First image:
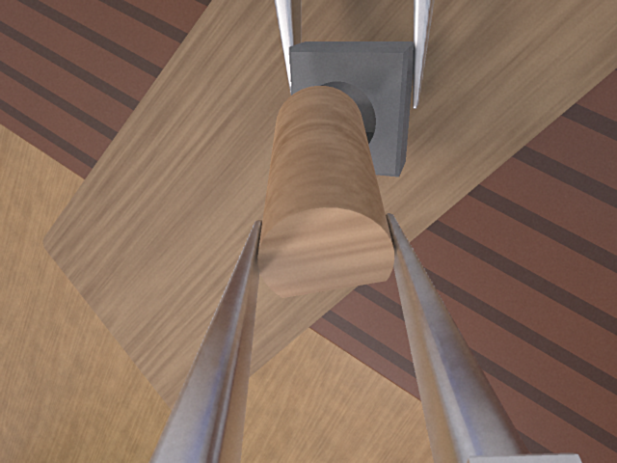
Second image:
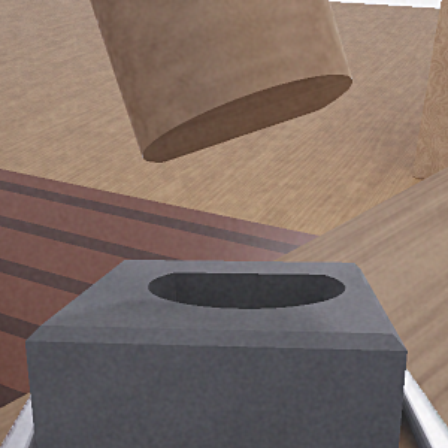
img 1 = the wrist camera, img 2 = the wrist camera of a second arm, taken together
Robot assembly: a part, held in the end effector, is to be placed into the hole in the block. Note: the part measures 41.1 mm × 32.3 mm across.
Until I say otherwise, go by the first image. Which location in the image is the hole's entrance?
(337, 121)

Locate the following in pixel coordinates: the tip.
(319, 128)

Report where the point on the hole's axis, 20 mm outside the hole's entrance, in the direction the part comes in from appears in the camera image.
(326, 132)

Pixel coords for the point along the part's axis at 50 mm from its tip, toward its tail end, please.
(322, 186)

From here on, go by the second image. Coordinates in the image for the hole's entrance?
(245, 284)

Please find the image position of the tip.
(245, 122)

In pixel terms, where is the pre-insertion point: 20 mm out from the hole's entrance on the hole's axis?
(246, 186)

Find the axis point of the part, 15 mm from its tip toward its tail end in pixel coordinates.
(220, 43)

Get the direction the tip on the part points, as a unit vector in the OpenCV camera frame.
[0.31, 0.94, 0.12]

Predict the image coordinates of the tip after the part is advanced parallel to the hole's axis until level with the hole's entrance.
(243, 289)

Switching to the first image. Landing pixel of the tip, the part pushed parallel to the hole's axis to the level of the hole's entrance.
(338, 112)

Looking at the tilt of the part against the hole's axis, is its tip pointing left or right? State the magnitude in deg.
left, 19.4°

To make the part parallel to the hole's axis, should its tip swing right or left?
right

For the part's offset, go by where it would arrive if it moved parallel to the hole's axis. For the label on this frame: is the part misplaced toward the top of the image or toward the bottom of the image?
Top

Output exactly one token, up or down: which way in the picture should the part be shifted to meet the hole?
down

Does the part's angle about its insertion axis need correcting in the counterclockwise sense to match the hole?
No.

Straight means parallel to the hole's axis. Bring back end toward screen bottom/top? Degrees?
Toward screen top, 8.1°

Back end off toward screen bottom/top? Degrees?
Toward screen bottom, 8.1°
